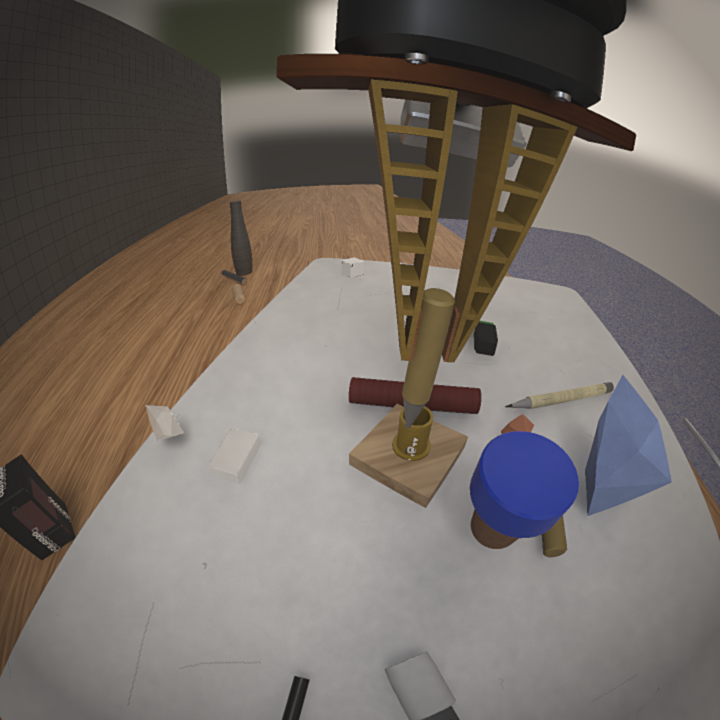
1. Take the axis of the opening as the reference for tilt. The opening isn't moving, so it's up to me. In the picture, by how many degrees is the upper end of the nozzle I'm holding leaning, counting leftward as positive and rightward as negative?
-4°
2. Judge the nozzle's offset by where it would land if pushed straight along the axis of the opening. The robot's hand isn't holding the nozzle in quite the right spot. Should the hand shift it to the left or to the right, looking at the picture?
It should shift it to the right.
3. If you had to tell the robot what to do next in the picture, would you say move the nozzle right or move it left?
I'd say move it right.
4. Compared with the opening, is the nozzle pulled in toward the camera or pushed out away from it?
Pulled in
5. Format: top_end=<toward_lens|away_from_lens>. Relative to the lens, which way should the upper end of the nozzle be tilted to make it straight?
top_end=away_from_lens
